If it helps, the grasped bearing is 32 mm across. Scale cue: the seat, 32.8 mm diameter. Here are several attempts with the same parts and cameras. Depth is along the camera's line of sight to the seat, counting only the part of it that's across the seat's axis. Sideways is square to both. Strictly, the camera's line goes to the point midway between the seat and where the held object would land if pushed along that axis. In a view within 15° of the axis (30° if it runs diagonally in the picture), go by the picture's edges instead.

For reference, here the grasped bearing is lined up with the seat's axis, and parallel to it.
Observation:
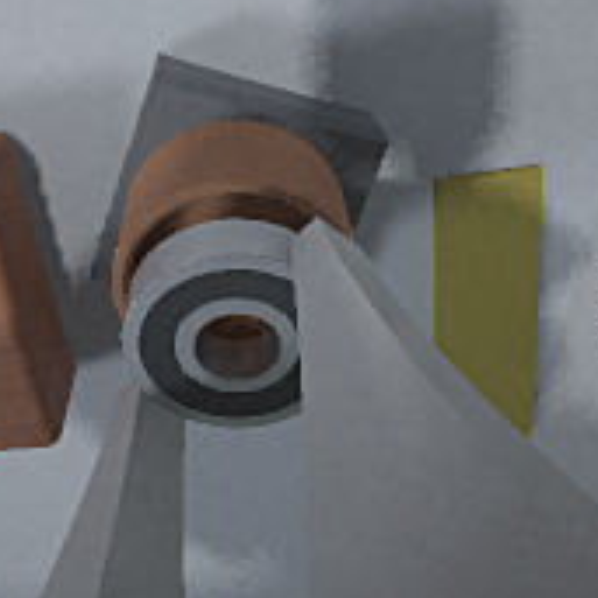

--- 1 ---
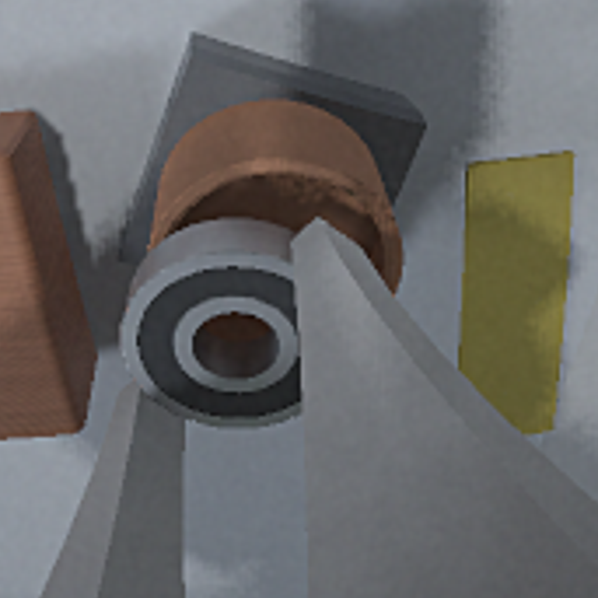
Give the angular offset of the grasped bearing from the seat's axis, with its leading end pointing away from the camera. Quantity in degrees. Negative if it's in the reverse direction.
2
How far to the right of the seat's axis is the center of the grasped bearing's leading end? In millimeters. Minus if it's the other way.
-6.0
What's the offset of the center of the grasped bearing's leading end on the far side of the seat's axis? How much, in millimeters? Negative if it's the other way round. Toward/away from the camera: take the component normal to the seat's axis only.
4.6
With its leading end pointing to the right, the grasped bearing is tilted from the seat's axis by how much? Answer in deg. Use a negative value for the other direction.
2

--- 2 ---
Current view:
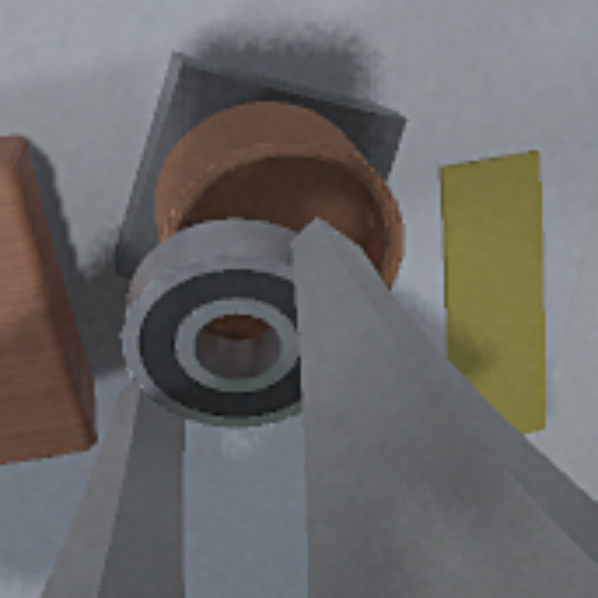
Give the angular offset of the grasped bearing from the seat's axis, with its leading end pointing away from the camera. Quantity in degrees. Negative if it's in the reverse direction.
-5
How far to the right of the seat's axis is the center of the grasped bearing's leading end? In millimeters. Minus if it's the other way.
-9.7
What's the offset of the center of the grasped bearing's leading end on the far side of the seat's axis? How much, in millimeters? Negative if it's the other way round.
2.8
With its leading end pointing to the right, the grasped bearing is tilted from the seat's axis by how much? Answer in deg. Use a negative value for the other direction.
8

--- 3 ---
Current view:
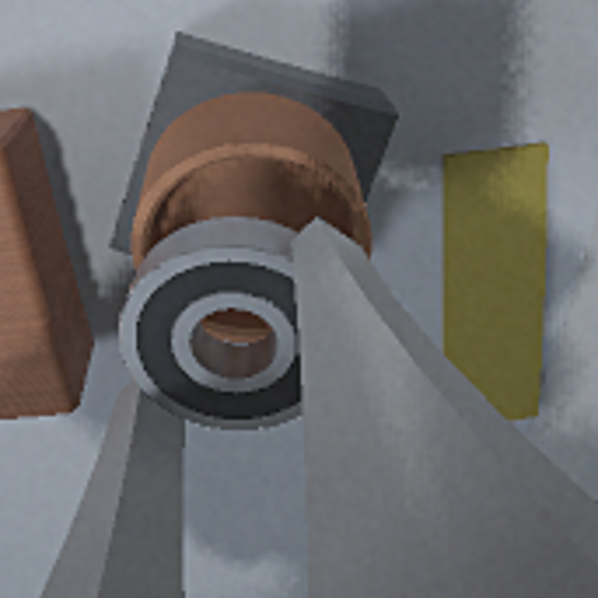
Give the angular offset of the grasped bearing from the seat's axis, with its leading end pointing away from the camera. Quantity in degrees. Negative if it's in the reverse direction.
4
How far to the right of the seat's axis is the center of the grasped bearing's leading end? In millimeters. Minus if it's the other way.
-2.2
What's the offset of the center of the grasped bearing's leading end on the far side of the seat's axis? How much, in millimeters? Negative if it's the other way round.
3.5
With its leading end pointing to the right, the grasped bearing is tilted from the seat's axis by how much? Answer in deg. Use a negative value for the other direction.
3

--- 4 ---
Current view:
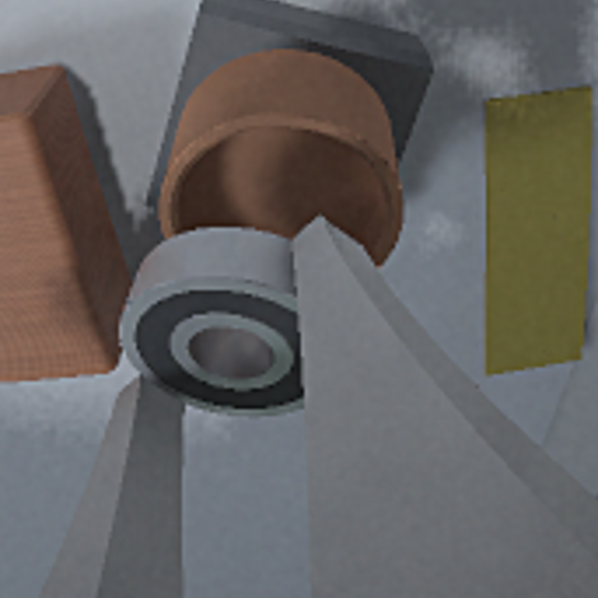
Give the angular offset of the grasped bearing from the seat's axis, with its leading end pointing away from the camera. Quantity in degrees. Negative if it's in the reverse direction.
-8
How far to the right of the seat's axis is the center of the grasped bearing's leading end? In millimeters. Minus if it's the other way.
-4.8
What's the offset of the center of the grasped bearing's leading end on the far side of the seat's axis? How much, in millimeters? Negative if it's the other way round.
7.2
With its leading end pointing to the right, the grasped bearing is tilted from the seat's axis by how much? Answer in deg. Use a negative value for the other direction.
5

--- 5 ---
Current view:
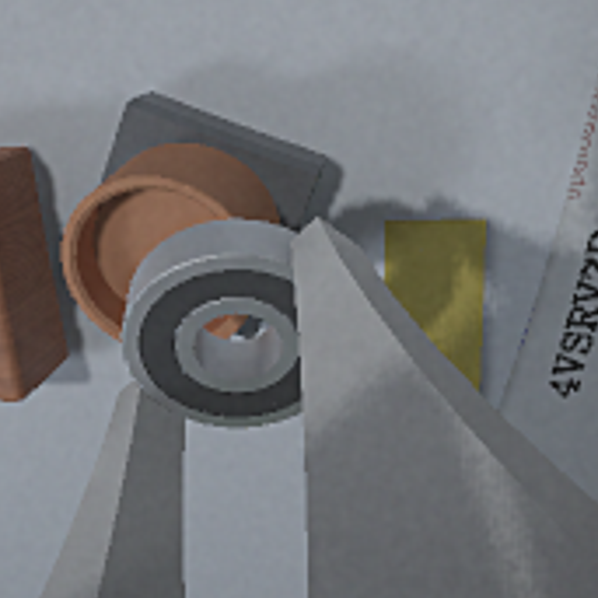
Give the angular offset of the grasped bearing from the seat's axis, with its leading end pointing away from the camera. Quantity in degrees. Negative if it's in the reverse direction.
-1
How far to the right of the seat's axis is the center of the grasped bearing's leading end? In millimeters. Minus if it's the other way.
14.7
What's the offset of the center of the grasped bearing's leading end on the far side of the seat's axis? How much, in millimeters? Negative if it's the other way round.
-19.5
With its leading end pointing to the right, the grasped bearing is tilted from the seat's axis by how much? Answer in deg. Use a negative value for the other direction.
-15

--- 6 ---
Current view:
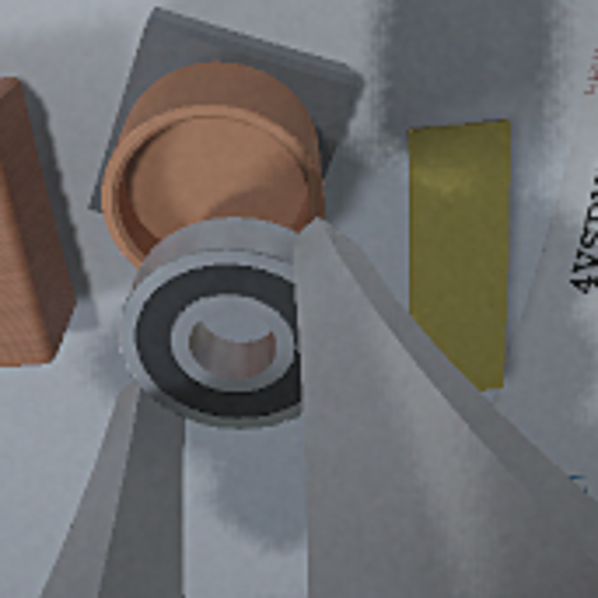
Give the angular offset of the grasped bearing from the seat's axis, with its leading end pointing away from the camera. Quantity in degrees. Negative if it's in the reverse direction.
1
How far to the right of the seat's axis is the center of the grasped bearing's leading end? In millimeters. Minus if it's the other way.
5.7
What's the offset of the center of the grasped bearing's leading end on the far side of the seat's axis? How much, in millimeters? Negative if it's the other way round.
4.6
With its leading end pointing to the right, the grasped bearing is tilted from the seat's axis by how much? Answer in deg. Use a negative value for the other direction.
3

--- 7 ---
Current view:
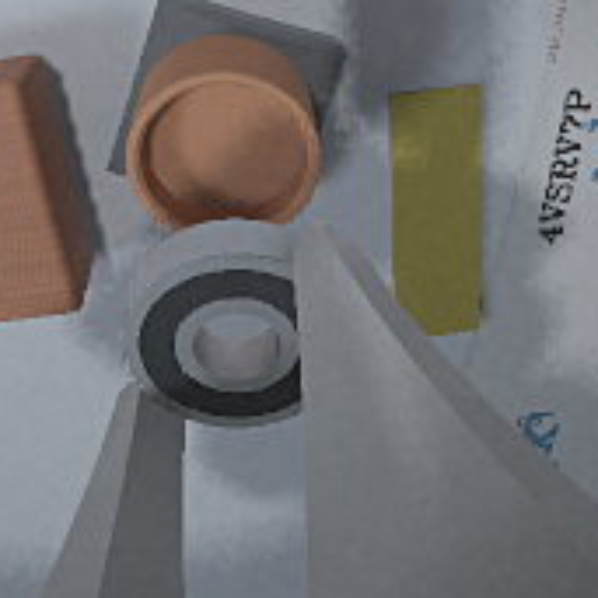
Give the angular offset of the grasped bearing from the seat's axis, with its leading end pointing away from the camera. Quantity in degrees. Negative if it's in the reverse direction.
0
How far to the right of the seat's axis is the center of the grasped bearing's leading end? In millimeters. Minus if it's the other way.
2.1
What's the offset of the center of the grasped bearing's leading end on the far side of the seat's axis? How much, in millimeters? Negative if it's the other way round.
2.0
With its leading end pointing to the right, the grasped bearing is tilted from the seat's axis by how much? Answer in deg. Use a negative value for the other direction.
0
